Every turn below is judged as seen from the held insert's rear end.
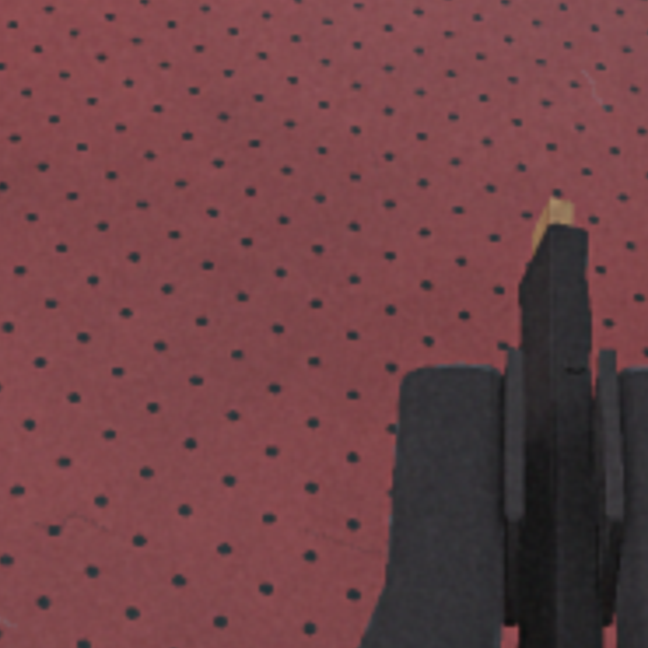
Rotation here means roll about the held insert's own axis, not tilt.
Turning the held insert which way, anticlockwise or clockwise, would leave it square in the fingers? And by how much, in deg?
16.7 degrees anticlockwise
